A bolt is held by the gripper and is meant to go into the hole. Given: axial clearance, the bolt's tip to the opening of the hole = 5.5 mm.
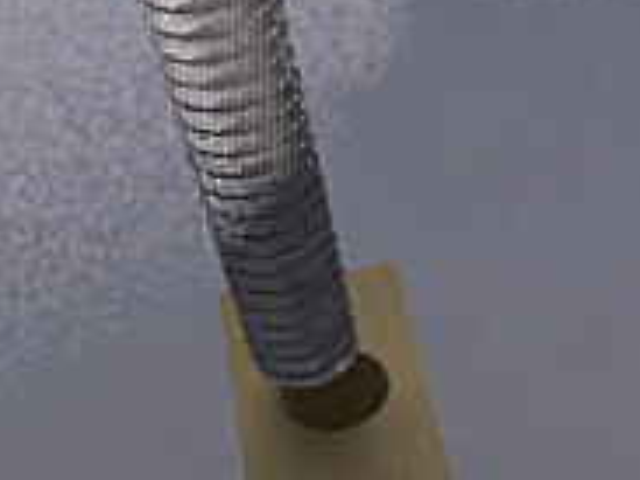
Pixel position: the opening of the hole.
(334, 388)
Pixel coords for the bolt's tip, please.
(306, 353)
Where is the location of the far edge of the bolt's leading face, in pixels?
(299, 322)
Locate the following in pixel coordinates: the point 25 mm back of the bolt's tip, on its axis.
(275, 238)
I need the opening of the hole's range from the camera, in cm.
23.8 cm
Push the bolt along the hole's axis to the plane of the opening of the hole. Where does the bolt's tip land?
(311, 374)
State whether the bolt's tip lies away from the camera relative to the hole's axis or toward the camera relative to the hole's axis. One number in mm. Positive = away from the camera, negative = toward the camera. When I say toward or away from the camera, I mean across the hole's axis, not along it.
+4.8
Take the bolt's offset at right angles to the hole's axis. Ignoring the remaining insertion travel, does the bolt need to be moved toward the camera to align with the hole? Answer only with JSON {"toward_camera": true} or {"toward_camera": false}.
{"toward_camera": true}
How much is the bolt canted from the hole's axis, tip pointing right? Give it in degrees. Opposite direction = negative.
+1
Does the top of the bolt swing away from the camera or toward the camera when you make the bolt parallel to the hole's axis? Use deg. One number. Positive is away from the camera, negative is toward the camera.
-4
